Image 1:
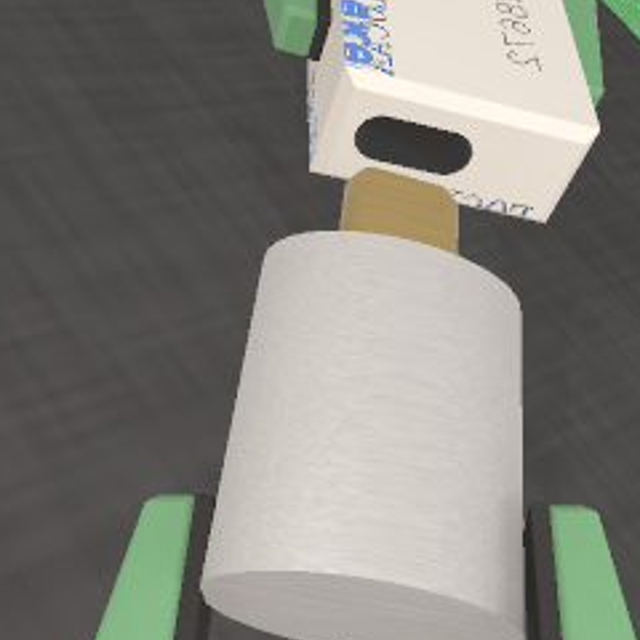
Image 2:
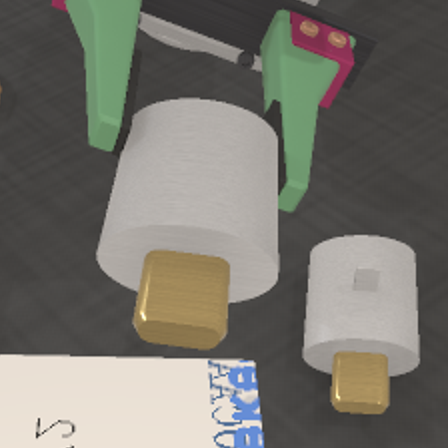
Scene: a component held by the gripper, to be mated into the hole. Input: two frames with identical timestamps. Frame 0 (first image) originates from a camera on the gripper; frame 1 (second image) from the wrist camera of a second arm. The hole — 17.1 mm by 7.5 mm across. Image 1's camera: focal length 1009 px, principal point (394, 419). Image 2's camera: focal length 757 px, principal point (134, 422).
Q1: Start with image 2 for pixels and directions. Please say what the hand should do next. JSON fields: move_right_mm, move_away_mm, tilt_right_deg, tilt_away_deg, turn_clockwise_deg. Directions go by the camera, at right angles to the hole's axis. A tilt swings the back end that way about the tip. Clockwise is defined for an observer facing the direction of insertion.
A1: {"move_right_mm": -2.6, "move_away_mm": 0.2, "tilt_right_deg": -6, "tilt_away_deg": -4, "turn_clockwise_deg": 2}
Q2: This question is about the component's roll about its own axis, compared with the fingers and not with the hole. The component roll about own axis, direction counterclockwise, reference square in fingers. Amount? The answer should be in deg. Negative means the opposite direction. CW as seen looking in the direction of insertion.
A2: -15
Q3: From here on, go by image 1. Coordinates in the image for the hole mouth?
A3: (414, 146)
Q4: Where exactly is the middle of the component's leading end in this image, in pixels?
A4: (403, 190)
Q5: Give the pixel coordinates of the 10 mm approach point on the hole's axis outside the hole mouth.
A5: (419, 194)
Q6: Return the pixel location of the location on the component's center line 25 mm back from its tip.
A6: (390, 334)
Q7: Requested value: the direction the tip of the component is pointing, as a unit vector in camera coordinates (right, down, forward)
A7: [0.06, -0.81, 0.58]
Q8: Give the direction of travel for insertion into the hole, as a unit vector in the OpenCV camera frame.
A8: [-0.06, -0.80, 0.60]
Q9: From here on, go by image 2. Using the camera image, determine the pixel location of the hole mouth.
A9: (163, 387)
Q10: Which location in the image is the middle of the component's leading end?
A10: (178, 335)
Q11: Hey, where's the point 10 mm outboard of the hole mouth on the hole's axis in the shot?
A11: (162, 339)
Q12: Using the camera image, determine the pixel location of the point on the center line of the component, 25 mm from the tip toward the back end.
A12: (190, 240)
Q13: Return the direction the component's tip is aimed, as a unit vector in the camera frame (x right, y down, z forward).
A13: [-0.12, 0.76, -0.64]
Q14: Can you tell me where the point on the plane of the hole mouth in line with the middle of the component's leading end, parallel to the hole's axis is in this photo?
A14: (180, 386)
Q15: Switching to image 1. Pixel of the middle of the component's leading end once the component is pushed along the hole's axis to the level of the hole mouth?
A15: (397, 139)
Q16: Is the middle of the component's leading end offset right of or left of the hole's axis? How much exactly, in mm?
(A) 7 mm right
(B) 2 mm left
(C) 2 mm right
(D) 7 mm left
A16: B
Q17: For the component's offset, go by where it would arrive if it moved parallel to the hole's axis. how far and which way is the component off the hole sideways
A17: 2 mm left
